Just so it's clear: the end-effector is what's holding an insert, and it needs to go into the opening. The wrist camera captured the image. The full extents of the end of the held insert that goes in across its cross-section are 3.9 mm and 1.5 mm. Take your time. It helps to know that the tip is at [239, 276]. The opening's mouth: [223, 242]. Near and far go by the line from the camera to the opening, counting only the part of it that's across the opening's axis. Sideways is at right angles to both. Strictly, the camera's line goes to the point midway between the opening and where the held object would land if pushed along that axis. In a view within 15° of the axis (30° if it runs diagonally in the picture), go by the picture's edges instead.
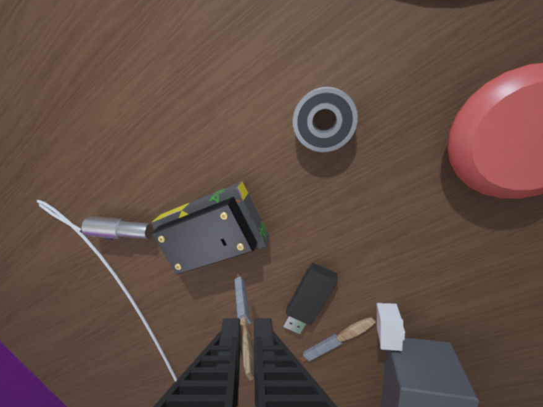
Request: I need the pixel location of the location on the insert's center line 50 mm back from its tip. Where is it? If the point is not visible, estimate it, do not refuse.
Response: [247, 349]
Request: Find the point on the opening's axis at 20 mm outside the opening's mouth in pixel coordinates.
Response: [211, 262]
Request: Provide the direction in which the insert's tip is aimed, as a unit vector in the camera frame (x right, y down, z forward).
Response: [-0.10, -0.33, 0.94]
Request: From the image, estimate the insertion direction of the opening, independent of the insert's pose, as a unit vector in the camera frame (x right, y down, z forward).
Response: [0.22, -0.36, 0.90]
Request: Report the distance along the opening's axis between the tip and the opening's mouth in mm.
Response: 3.1 mm
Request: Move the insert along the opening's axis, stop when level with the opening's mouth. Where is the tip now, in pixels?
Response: [240, 272]
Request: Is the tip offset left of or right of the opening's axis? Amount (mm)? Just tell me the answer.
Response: right, 16.5 mm
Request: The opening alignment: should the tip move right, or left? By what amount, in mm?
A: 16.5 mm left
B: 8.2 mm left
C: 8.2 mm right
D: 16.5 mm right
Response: A
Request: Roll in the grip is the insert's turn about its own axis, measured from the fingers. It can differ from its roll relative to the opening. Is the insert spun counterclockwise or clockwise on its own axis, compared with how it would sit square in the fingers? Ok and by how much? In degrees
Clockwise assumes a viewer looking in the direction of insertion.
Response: Unclear from this view: somewhere between 2° clockwise and 39° counterclockwise. I'd look again from closer, or from another side.
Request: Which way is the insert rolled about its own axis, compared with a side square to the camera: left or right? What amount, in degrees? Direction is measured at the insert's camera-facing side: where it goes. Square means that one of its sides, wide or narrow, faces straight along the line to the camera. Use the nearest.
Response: Can't tell exactly from this view: probably between 40° left and 0°. A closer look or another angle would help.
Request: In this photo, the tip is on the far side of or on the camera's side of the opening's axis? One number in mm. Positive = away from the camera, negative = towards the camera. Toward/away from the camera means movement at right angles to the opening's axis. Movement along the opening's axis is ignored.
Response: +13.3
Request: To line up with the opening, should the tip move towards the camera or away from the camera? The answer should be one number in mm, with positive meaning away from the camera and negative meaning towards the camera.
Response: -13.3
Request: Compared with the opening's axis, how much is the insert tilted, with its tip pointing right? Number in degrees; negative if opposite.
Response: -16
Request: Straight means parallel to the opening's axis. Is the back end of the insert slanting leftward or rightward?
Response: It slants rightward.
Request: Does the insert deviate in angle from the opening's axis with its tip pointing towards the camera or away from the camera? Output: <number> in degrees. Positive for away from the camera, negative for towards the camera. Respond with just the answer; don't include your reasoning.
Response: +10
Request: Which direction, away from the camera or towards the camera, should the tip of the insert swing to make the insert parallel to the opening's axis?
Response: towards
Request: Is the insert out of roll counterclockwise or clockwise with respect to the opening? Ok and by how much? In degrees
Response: Hard to tell from this view: probably between 32° clockwise and 9° counterclockwise. A closer look or another angle would help.
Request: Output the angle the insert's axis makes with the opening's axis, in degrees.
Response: 19°
